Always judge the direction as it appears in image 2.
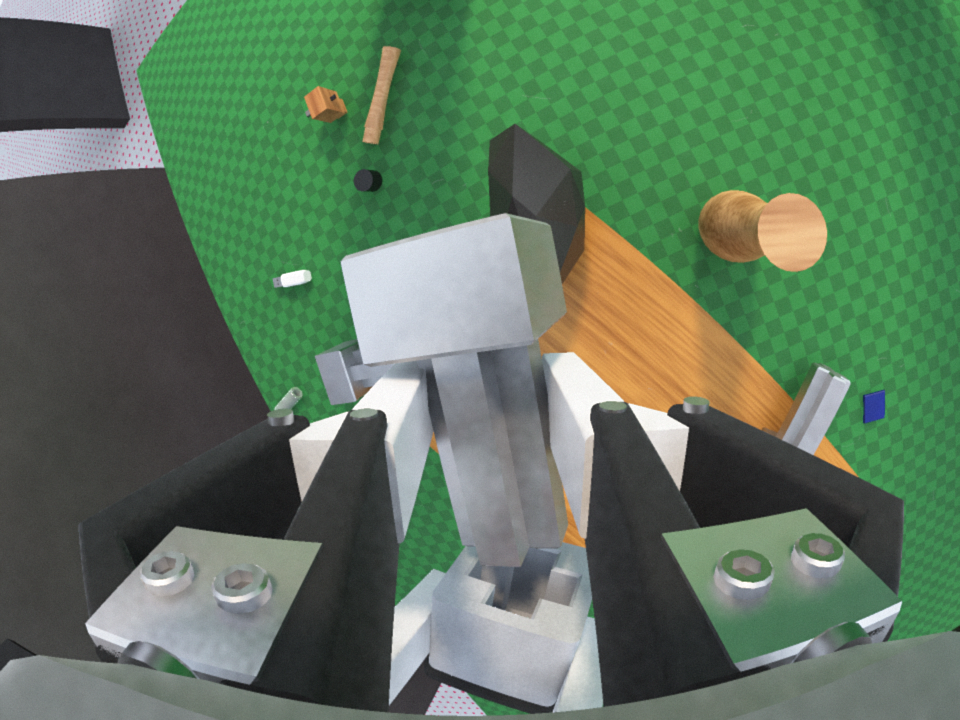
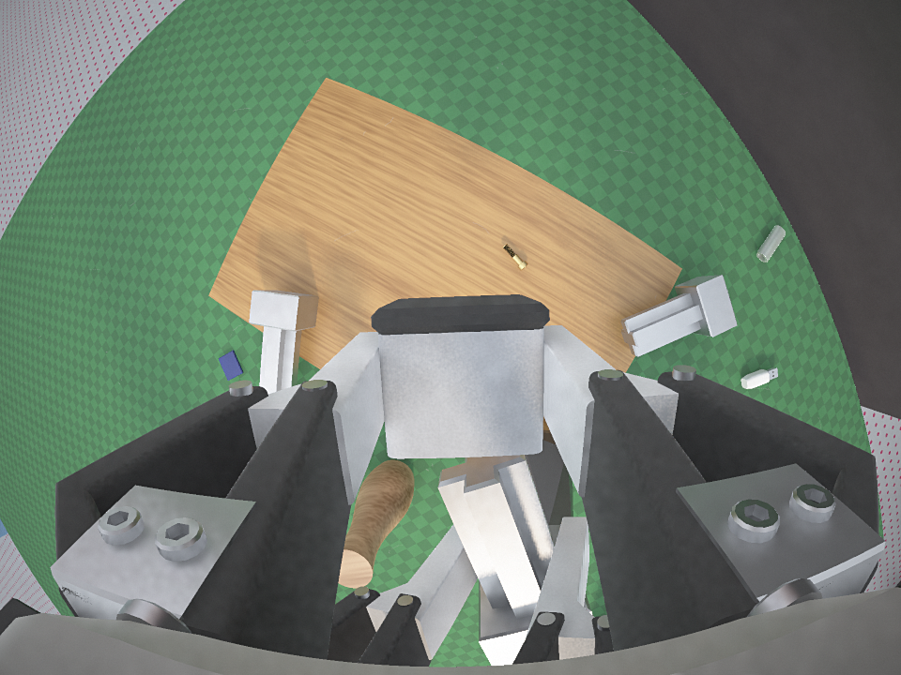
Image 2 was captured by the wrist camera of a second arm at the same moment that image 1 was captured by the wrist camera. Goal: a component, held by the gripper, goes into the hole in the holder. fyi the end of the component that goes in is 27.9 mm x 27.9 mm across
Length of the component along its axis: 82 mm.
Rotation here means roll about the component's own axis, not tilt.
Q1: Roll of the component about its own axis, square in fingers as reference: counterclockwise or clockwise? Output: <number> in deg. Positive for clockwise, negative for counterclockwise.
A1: -20

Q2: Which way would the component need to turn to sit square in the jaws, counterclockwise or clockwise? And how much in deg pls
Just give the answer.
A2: 20° clockwise
